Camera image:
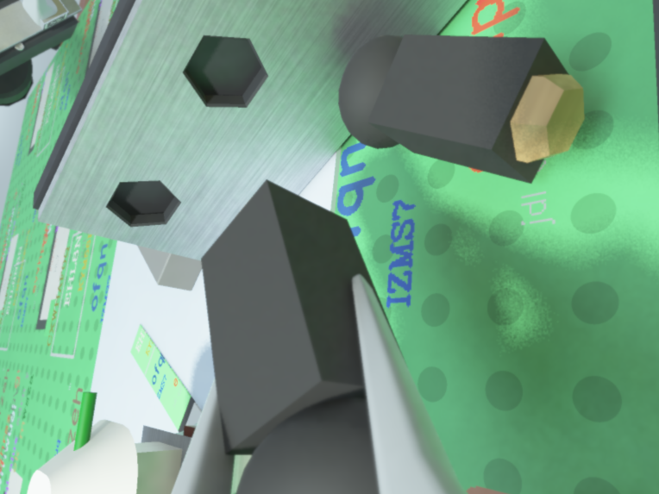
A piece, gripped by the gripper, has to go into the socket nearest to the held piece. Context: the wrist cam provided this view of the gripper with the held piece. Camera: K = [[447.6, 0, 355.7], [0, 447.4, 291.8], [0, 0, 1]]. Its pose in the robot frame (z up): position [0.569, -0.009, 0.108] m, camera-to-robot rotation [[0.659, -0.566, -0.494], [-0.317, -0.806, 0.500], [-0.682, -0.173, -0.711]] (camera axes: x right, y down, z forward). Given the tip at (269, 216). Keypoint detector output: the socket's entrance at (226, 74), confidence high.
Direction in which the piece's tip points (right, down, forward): [-0.29, -0.78, 0.55]
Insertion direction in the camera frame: [-0.33, -0.80, 0.51]
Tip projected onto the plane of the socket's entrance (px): (221, 66)
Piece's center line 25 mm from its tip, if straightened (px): (298, 307)
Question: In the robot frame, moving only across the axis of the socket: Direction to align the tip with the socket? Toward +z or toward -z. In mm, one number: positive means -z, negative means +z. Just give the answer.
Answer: 2
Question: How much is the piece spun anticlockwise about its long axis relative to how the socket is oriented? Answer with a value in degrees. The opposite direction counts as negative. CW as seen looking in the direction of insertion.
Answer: -1
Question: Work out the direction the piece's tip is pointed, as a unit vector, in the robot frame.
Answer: [-0.02, 1.00, -0.06]
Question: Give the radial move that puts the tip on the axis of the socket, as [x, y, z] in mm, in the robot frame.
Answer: [-1.2, 0.0, -2.4]
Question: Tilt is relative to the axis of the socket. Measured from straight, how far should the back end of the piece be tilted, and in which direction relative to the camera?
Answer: 3°, away from the camera
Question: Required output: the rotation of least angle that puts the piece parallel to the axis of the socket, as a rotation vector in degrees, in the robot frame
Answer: [4, 0, 0]
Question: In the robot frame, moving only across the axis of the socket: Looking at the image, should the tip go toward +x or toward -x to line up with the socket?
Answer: -x
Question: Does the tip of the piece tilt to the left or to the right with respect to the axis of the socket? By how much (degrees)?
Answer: 2° right
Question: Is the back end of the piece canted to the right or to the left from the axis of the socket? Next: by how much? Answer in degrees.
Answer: 2° left
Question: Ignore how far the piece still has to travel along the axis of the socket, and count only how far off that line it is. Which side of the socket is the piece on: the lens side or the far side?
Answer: the lens side
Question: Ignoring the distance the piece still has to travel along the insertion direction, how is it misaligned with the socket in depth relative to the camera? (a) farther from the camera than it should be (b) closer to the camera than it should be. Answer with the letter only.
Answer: b
